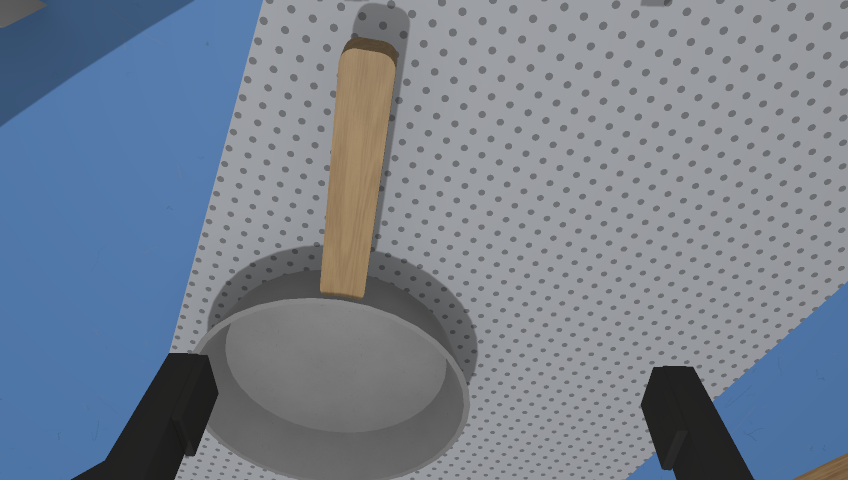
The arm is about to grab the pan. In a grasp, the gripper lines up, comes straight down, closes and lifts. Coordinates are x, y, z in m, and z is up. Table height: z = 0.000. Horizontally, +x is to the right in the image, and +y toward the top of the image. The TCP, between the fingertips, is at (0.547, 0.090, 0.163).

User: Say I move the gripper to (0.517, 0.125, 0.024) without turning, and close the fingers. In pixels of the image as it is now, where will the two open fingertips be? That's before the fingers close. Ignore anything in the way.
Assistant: (228, 33) and (485, 37)

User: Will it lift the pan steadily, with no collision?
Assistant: No.

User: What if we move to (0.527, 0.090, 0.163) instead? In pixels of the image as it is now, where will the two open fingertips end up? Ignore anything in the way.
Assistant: (129, 372) and (559, 383)

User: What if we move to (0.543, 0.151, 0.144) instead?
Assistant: (160, 87) and (669, 97)
